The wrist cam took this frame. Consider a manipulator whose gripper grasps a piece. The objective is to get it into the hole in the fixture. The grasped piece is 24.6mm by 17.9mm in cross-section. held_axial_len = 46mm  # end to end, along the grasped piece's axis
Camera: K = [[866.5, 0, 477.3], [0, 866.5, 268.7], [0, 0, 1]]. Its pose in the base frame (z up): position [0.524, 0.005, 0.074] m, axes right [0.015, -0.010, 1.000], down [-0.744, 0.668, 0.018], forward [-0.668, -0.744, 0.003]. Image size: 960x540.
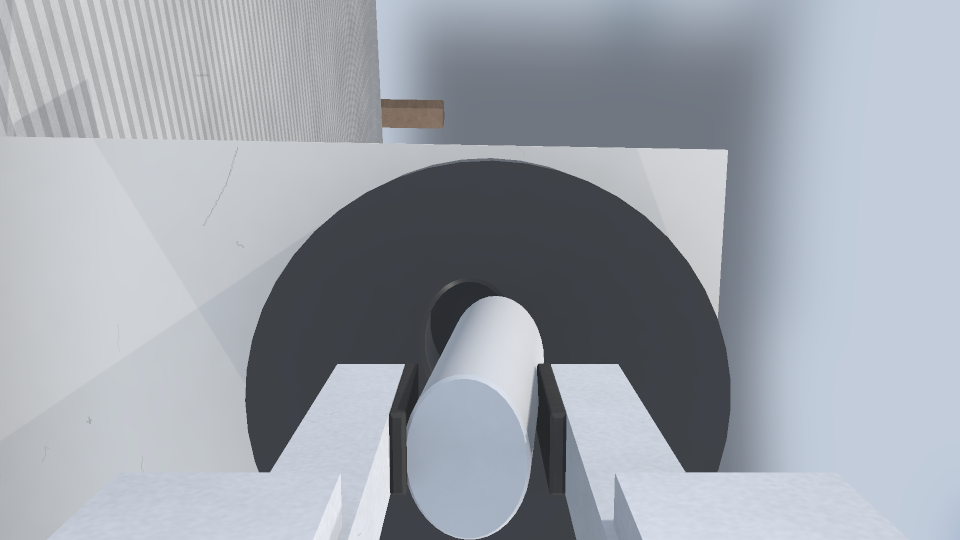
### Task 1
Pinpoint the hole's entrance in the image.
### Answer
[469, 343]
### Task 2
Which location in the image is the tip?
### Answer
[496, 358]
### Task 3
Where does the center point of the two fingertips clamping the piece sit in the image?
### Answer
[477, 396]
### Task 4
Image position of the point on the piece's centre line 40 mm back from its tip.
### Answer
[471, 442]
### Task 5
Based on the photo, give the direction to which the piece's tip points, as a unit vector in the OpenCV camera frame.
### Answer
[0.11, -0.20, 0.97]
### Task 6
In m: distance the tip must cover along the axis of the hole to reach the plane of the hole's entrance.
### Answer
Unclear when looking along the axis: about 0.0000 to 0.0140 m. A side view would settle it.
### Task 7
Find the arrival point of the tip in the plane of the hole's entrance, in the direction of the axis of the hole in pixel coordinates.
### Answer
[495, 344]
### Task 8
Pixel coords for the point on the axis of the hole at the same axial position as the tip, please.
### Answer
[468, 356]
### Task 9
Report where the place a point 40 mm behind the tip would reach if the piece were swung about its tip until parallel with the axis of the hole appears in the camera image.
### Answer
[502, 427]
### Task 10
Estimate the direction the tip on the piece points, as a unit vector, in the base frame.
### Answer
[-0.50, -0.86, 0.11]
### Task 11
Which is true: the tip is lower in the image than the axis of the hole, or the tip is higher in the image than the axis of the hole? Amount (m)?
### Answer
Lower, 0.0003 m
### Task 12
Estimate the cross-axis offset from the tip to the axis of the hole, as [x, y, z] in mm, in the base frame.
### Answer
[0.2, -0.1, -5.3]
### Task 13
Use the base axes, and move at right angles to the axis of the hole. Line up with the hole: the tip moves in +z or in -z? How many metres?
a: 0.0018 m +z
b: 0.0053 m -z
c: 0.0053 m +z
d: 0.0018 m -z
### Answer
b
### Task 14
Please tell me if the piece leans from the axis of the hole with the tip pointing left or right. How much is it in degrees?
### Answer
Right, 7°
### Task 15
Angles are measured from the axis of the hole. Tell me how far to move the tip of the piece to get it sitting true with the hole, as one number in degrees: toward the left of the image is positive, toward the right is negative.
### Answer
7°
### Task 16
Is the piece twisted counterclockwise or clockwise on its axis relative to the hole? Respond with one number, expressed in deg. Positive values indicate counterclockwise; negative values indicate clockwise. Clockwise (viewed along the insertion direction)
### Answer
1
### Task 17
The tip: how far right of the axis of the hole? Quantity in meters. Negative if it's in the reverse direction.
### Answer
0.0053
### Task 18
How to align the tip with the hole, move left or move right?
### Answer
Left
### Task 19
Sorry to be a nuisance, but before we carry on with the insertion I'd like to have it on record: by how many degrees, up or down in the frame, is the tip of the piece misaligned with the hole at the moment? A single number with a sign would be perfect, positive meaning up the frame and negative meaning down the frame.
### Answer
+3°
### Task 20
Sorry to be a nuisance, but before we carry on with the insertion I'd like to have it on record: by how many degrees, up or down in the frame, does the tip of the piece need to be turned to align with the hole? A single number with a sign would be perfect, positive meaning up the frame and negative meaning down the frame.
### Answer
-3°
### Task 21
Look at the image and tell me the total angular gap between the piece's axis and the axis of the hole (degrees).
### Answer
7°
